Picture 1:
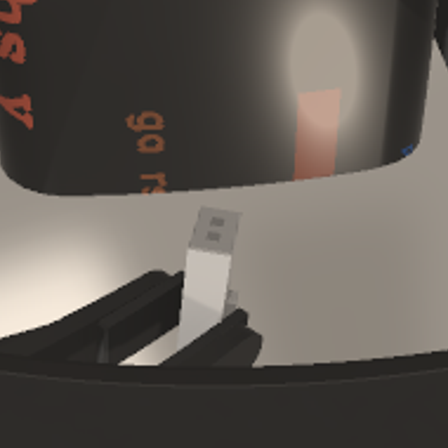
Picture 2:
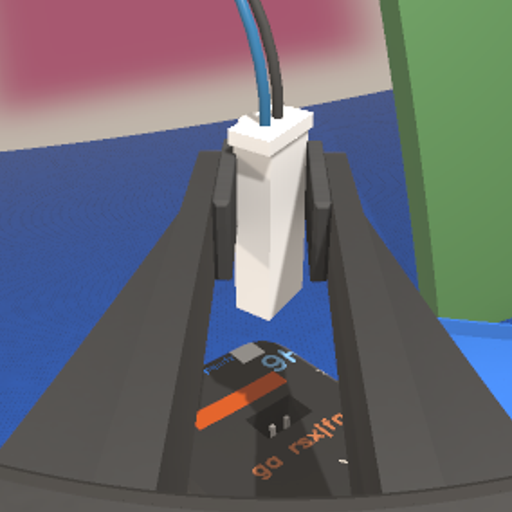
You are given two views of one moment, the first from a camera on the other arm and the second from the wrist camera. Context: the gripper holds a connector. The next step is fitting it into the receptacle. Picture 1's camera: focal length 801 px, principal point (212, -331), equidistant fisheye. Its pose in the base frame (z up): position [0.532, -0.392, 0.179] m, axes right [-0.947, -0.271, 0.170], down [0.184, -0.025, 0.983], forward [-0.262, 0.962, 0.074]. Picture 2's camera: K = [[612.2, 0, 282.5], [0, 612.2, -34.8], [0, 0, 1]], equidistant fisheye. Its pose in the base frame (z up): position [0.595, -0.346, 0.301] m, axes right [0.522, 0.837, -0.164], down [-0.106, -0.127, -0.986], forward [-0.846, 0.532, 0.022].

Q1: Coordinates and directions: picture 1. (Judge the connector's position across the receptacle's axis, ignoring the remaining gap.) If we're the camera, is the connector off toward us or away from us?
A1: away from us

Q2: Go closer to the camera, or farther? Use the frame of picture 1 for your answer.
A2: Closer.

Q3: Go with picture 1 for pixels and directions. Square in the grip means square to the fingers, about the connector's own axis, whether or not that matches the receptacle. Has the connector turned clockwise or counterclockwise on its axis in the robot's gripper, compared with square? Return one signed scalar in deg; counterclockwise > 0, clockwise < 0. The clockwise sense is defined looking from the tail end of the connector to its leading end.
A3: -32

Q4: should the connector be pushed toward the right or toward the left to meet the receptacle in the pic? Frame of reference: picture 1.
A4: toward the left

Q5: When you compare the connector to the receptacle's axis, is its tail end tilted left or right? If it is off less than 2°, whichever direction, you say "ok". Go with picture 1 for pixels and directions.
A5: left

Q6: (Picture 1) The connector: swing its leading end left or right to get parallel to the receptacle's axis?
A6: left

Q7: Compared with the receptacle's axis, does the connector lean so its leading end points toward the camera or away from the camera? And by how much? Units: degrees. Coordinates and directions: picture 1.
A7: 0°

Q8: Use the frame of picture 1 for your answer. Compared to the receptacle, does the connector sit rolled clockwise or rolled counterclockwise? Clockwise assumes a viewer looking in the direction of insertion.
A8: counterclockwise

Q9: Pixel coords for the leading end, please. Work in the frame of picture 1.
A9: (215, 229)

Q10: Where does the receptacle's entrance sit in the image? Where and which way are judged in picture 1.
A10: (206, 85)

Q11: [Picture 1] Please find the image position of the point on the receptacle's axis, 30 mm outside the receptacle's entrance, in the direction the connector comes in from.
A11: (207, 261)

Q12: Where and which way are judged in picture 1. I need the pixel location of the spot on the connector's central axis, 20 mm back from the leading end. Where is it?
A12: (203, 320)

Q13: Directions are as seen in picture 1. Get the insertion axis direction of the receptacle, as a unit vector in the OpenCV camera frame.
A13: [0.00, -1.00, -0.07]

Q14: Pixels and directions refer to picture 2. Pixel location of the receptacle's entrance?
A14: (279, 415)

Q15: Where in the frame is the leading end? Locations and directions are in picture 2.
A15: (269, 299)

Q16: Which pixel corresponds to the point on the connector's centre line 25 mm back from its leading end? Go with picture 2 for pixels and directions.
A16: (271, 149)

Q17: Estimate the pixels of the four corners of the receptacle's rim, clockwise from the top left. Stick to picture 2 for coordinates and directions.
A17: (244, 419), (289, 394), (313, 411), (268, 439)

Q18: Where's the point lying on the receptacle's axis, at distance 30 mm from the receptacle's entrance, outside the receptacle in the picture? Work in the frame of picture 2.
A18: (269, 274)

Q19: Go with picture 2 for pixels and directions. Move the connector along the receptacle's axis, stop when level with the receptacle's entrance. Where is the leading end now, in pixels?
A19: (278, 410)

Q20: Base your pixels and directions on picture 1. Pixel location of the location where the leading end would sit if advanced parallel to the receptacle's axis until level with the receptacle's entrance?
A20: (215, 81)

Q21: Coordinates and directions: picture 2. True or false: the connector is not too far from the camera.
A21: False
